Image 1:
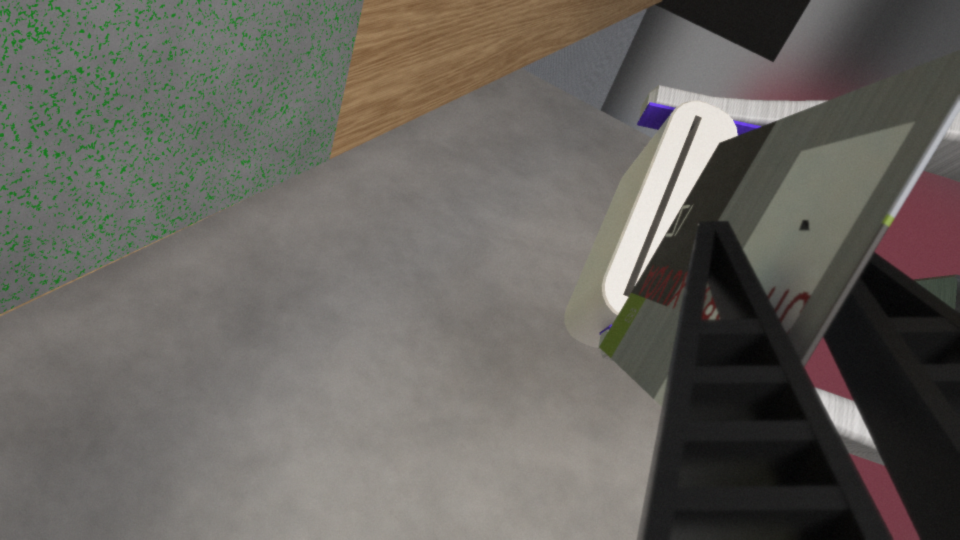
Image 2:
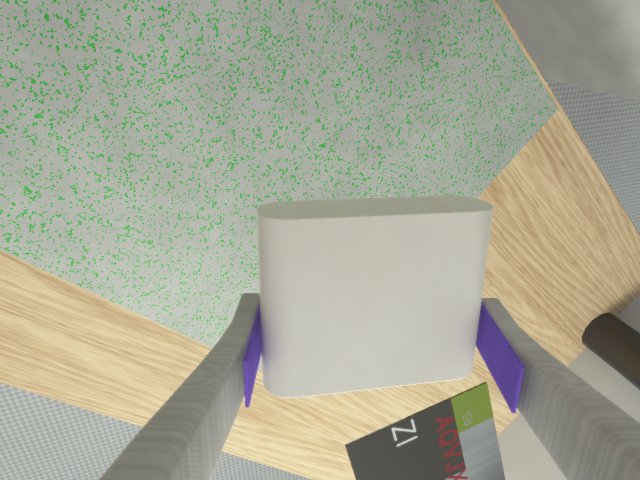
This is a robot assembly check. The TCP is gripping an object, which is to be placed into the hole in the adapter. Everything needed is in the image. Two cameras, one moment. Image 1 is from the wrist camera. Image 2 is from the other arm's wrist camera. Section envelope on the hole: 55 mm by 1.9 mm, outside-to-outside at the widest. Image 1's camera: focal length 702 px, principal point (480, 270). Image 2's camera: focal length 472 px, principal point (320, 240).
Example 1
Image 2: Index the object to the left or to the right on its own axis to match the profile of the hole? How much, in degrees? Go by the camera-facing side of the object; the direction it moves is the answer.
left, 5°
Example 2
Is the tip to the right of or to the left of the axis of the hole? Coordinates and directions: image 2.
right
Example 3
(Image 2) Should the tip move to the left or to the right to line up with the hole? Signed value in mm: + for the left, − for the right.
18
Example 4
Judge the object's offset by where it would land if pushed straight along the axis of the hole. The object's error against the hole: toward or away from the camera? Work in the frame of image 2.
Away
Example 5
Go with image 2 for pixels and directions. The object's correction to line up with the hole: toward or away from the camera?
Toward
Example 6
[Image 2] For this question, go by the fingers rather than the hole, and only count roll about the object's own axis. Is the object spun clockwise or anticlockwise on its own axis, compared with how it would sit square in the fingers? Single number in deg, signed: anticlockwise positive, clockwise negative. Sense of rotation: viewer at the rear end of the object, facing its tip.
-30
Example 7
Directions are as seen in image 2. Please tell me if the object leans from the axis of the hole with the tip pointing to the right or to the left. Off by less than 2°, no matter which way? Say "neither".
left
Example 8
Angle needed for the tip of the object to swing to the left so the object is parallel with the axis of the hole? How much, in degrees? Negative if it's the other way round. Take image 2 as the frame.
-15
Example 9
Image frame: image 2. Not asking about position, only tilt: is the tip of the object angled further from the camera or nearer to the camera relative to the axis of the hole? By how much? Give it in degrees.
nearer, 3°
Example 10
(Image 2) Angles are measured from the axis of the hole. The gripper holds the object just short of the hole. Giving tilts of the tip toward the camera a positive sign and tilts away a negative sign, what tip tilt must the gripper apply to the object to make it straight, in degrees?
-3°
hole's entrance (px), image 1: (663, 203)
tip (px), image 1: (660, 246)
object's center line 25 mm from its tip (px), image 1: (693, 248)
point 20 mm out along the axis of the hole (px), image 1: (691, 177)
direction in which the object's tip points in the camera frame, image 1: [0.00, -0.05, 1.00]
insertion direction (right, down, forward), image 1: [-0.07, 0.22, 0.97]
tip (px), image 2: (417, 412)
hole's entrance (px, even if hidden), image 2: (366, 366)
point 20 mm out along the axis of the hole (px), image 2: (363, 419)
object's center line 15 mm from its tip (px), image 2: (426, 446)
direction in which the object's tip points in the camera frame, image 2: [-0.26, -0.91, -0.31]
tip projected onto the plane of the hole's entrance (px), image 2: (422, 358)
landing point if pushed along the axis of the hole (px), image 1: (634, 266)
